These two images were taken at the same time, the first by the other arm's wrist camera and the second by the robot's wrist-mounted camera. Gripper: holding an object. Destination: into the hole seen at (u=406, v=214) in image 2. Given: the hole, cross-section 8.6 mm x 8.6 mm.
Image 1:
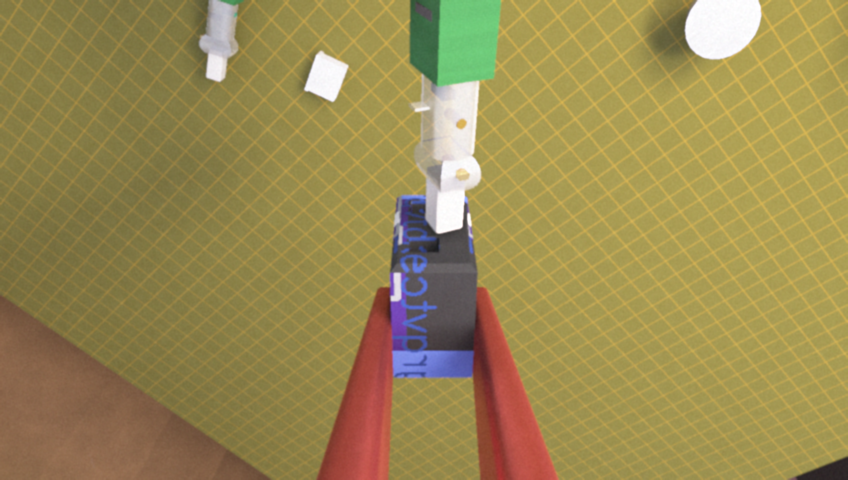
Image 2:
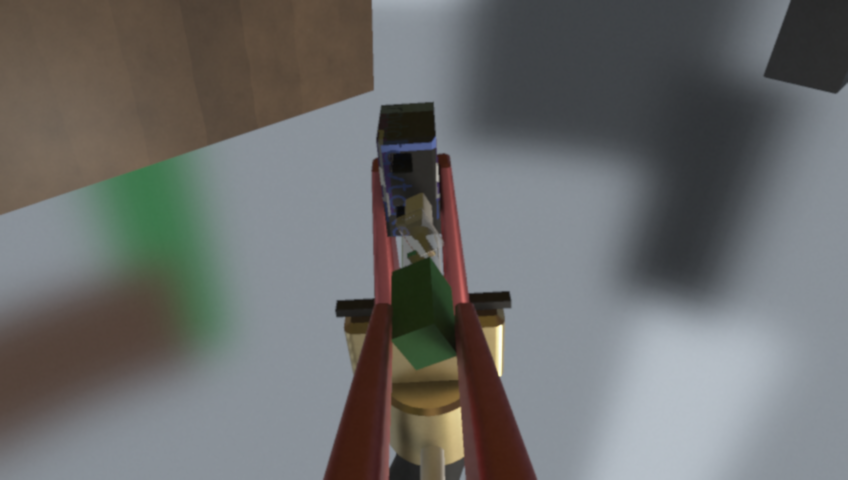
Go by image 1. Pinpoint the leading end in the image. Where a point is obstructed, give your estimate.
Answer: (443, 223)
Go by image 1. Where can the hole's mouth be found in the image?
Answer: (424, 244)
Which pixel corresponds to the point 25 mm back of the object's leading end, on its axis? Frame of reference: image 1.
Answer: (447, 146)
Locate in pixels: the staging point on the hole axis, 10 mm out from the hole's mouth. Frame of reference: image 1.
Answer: (424, 213)
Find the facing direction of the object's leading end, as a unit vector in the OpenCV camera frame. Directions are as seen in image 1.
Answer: [-0.02, 0.81, 0.59]
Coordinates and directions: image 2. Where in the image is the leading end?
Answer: (418, 203)
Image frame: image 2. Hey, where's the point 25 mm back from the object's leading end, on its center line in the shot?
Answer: (420, 242)
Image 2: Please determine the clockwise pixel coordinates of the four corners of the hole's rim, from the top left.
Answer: (394, 206), (415, 205), (416, 222), (396, 223)
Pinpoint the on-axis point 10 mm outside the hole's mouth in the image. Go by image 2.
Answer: (405, 227)
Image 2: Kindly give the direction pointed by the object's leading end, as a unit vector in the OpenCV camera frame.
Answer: [-0.03, -0.64, 0.77]
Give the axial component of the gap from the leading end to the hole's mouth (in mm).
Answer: 3
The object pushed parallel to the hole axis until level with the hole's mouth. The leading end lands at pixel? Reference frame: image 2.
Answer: (418, 199)
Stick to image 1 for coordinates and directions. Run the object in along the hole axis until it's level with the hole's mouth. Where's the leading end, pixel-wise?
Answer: (443, 232)
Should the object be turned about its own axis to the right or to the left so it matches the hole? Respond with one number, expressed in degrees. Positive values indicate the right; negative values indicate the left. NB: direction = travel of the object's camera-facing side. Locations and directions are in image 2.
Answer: 24
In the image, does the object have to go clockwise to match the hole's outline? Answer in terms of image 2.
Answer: Yes.
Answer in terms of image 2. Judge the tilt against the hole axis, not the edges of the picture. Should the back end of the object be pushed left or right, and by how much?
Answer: Left, 2°
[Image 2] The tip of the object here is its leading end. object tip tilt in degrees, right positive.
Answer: -2
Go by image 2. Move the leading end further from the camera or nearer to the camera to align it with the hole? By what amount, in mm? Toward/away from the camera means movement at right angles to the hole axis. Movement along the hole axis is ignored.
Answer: 7 mm further
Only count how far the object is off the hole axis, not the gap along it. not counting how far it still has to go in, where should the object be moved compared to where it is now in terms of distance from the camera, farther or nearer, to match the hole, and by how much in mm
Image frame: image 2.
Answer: farther, 7 mm
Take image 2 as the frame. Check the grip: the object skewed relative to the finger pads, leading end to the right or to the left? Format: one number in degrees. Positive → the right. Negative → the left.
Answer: -1
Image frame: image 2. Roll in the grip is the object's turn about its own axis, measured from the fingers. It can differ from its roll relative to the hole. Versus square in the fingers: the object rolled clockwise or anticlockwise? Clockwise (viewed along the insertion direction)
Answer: anticlockwise
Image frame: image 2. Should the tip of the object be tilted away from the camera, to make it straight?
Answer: Yes
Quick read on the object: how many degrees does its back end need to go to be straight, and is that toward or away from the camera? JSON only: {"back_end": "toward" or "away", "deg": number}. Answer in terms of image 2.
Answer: {"back_end": "toward", "deg": 6}
